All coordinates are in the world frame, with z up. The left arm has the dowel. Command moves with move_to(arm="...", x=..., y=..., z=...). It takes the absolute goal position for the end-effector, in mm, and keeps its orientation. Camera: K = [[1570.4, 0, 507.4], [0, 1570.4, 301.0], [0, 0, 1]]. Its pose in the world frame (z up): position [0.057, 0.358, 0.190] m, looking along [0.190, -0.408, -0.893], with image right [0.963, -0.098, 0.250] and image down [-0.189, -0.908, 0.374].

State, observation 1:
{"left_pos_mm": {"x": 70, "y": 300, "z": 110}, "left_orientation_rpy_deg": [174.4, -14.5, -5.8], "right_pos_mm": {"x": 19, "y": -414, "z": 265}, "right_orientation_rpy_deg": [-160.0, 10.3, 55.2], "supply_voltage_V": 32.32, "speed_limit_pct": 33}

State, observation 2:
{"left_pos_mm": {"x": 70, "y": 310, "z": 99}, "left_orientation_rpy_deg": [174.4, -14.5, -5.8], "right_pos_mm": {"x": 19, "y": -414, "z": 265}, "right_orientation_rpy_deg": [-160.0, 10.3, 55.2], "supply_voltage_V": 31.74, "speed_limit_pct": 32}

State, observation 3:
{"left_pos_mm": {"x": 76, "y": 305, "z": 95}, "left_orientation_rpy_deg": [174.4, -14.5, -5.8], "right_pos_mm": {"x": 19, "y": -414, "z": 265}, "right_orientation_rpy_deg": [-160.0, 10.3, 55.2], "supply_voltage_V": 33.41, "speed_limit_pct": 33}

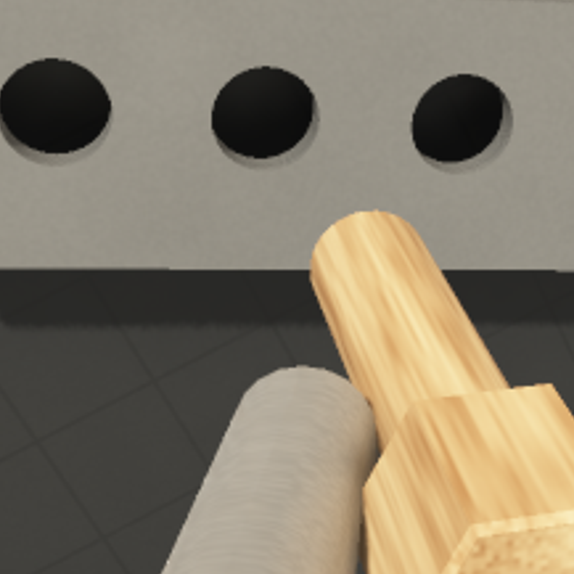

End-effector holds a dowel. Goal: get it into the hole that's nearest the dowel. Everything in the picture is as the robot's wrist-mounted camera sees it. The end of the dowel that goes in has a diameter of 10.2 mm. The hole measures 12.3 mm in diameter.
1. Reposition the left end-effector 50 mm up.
move_to(arm="left", x=76, y=305, z=145)

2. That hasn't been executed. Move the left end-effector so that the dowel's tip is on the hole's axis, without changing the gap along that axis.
move_to(arm="left", x=73, y=305, z=95)
